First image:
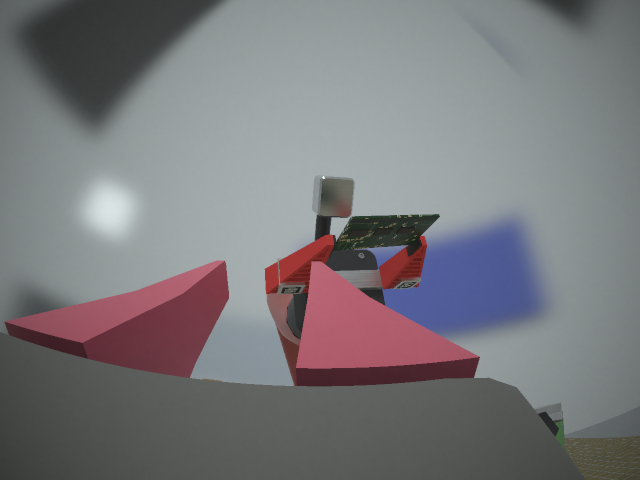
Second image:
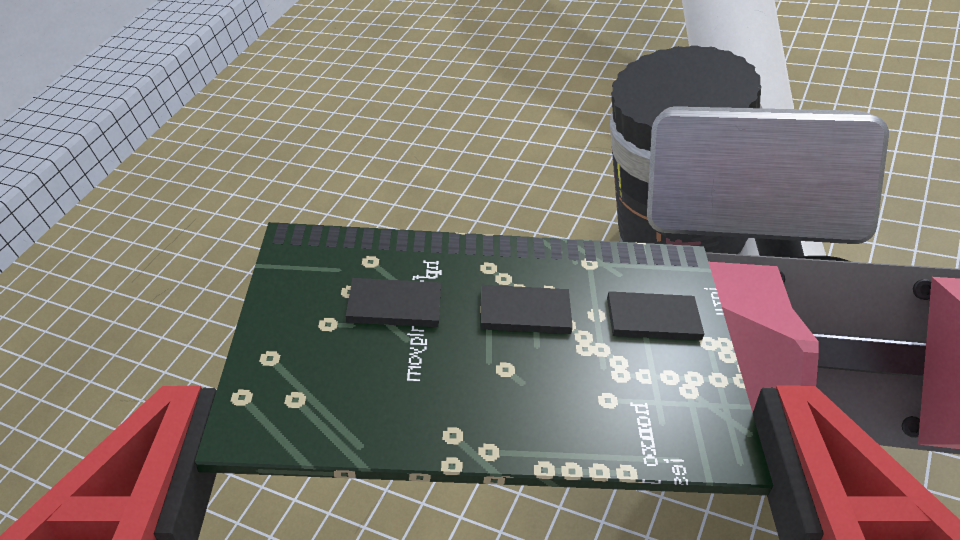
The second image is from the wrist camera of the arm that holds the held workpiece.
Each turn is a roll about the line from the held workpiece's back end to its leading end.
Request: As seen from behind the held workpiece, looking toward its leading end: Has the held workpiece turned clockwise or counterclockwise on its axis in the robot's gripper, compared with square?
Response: clockwise

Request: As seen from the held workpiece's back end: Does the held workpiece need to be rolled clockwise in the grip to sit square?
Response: no

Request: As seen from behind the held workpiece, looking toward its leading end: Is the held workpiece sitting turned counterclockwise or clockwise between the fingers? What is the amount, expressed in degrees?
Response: 4° clockwise

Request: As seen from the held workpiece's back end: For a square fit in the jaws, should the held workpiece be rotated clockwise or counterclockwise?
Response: counterclockwise
